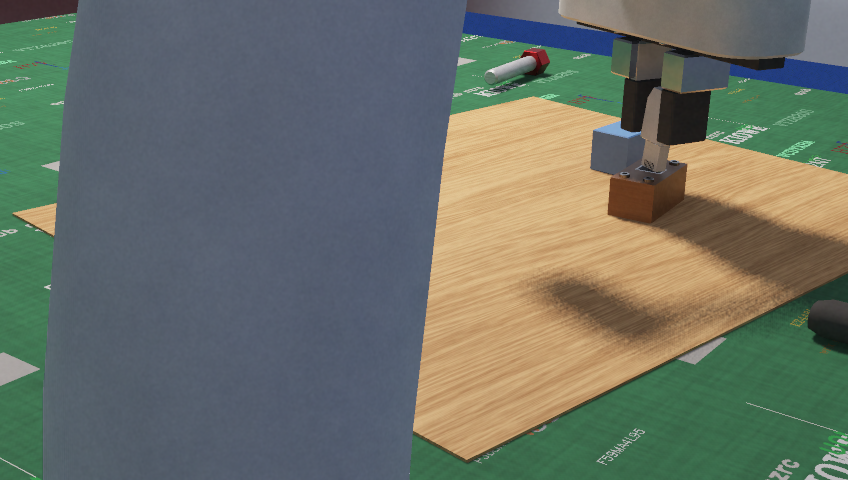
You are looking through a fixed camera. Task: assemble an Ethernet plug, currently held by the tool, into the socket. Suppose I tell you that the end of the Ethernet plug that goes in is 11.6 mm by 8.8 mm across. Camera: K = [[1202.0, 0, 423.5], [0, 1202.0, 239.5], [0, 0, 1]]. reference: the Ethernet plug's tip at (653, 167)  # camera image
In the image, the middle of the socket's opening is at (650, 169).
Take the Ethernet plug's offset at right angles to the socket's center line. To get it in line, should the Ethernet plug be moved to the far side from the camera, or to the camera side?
To the far side from the camera, 4.5 mm.

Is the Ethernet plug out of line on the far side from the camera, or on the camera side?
On the camera side, 4.5 mm.

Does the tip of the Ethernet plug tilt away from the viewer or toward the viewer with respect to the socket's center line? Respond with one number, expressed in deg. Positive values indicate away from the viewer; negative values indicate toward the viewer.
+2

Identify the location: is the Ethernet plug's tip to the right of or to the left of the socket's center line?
Right

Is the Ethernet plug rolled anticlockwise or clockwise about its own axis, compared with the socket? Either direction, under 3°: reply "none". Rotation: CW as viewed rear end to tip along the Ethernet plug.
Clockwise

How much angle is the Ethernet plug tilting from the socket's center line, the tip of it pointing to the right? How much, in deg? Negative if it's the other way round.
-5

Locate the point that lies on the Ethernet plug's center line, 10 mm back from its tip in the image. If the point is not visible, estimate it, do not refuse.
(656, 149)

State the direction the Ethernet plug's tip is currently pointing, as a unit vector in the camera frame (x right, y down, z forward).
[-0.11, 0.91, 0.40]

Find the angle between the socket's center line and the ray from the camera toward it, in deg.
74°

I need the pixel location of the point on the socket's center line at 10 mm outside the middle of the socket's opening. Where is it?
(652, 151)

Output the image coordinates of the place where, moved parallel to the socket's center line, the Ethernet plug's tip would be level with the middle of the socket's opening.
(652, 172)

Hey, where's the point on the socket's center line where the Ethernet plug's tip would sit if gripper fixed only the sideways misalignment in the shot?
(651, 165)

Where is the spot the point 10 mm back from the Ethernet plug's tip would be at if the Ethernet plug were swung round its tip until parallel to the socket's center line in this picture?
(654, 149)

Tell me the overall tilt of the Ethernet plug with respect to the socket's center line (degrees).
6°
